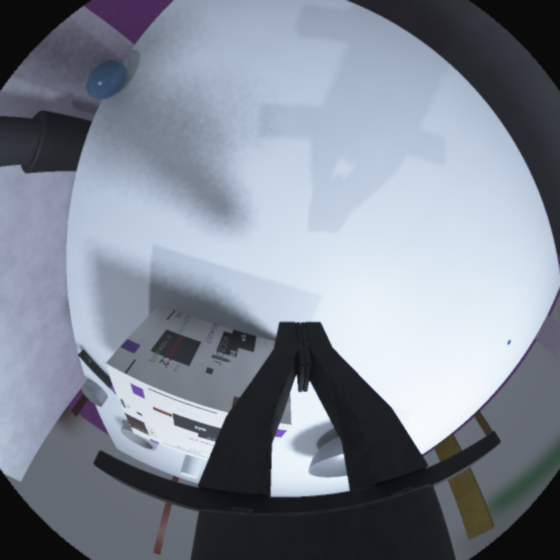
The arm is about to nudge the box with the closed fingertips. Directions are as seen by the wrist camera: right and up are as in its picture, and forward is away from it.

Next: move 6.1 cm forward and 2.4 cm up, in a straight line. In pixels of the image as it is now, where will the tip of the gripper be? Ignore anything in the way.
(293, 285)

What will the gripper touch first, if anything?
Nothing
